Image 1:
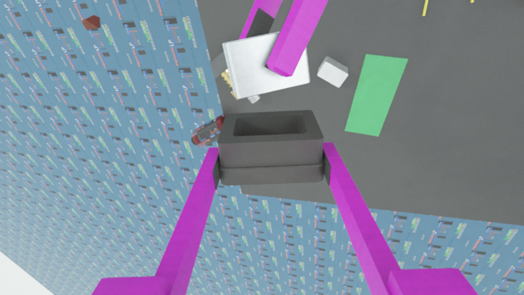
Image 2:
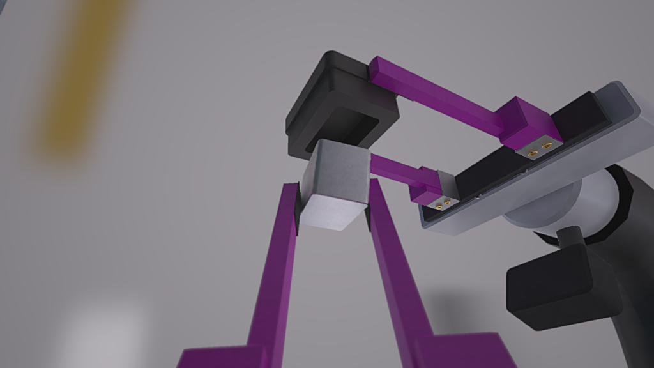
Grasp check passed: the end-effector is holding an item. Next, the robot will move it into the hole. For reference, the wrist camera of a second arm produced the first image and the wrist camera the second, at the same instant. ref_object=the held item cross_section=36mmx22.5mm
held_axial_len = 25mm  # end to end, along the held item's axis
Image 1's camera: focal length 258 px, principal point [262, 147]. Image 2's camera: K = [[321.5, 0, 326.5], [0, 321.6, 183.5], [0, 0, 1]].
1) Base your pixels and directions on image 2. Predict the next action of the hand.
Swing the item's tail end 8.6° right and 3.6° to the near side, pivoting on its leading end. Roll it 12.9° clockwise, as seen from its tail end. Move the item 3.8 mm right and 3.6 mm to the far side. Then guide it straight in.

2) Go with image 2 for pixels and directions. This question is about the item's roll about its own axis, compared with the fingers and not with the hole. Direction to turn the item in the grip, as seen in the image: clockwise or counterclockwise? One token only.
counterclockwise

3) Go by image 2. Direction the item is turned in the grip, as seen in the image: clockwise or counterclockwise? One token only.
clockwise

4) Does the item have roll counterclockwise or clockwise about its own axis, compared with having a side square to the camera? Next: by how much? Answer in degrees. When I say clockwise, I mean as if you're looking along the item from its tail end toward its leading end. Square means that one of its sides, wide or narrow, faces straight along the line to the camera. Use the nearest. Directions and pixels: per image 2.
Clockwise, 12.9°
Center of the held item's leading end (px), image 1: [269, 87]
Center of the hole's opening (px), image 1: [269, 124]
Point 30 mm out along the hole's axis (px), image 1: [266, 66]
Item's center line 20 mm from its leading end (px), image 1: [262, 45]
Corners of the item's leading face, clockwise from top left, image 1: [233, 91], [296, 77], [311, 82], [237, 99]
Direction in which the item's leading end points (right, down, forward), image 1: [0.18, 0.90, 0.40]
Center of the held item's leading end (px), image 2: [334, 164]
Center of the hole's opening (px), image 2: [340, 136]
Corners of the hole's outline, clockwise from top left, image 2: [338, 104], [381, 120], [341, 161], [303, 151]
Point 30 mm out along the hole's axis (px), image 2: [344, 189]
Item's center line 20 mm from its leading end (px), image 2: [330, 204]
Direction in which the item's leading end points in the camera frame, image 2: [0.10, -0.89, 0.44]
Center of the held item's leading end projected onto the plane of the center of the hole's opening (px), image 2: [332, 132]
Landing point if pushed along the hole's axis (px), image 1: [271, 120]

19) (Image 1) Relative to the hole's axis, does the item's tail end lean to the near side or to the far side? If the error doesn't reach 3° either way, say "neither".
Far side
